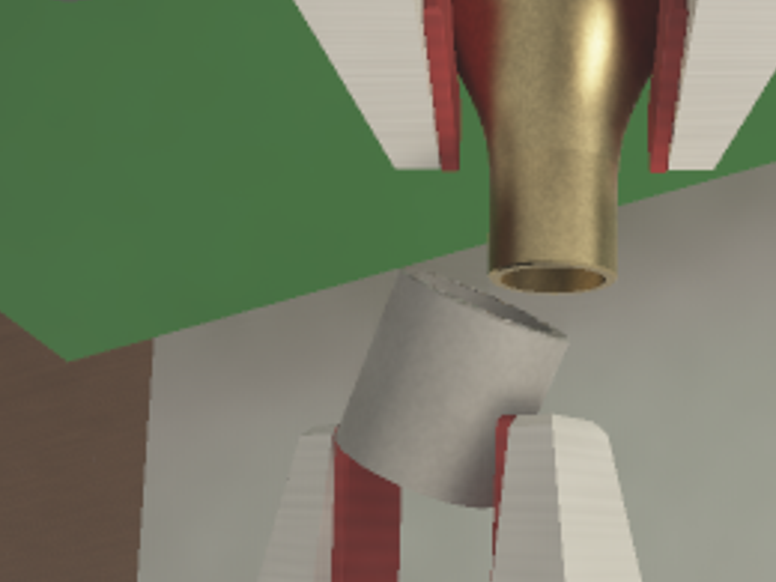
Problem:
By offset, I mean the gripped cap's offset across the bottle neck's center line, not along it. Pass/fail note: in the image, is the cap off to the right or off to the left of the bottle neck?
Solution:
Off to the left

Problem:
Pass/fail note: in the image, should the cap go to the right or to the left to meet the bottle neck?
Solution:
To the right

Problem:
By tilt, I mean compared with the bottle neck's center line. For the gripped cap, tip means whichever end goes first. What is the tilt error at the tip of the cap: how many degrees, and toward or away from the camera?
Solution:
18° toward the camera

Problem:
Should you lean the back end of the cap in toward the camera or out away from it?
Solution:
toward

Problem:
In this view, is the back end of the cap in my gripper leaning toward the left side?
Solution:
Yes

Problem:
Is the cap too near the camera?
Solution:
Yes
